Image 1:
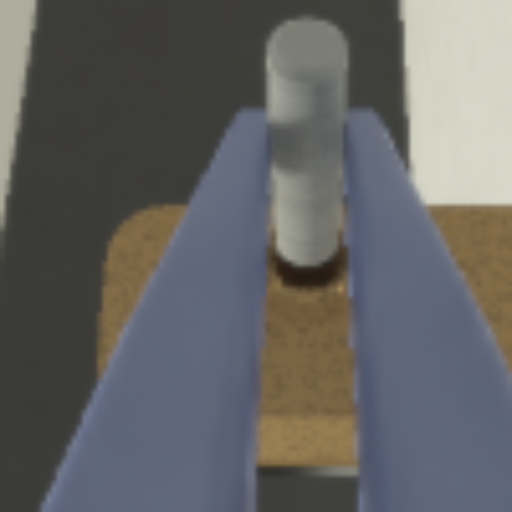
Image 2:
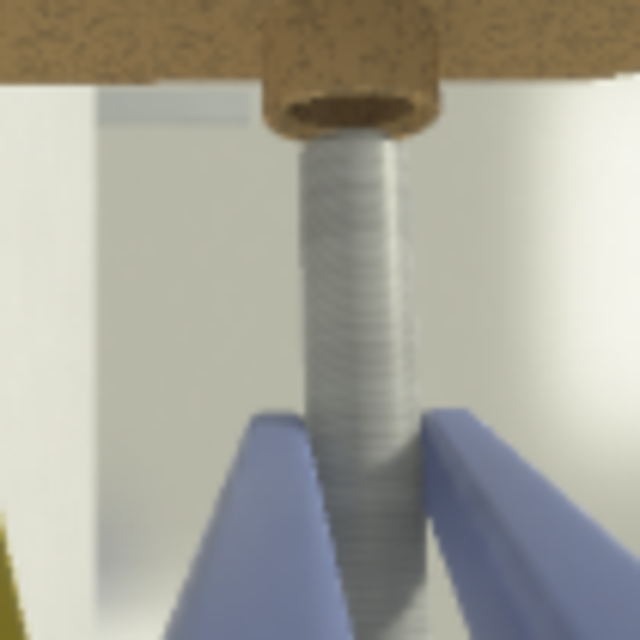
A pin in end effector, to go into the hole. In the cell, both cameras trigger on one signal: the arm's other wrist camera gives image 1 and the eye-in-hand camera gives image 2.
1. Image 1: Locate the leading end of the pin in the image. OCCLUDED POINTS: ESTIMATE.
[307, 241]
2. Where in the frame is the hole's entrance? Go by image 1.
[307, 255]
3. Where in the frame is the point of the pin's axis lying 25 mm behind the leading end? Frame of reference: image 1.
[307, 173]
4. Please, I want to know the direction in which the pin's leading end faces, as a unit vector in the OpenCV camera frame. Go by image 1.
[0.00, 0.53, 0.85]
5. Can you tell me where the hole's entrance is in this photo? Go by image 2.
[352, 120]
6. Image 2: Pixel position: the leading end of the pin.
[351, 141]
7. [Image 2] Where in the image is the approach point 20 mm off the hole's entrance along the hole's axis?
[359, 304]
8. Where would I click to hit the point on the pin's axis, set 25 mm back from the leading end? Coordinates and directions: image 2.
[360, 372]
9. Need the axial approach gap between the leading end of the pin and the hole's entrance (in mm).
1.7
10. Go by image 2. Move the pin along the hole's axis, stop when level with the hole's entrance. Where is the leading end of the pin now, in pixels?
[351, 126]
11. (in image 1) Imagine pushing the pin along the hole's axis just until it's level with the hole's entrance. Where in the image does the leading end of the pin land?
[307, 245]
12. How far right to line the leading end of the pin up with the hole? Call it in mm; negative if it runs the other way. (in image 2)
0.1
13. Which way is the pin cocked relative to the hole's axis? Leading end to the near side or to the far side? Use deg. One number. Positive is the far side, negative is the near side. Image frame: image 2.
0.0
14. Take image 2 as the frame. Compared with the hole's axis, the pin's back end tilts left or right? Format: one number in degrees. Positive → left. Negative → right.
0.0
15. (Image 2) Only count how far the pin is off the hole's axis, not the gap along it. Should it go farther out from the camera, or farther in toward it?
Farther in toward the camera, 2.0 mm.
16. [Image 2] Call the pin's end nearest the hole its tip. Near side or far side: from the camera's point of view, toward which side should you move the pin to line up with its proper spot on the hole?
Near side
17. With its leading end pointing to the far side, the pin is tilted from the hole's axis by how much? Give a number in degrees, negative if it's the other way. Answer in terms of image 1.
0.0
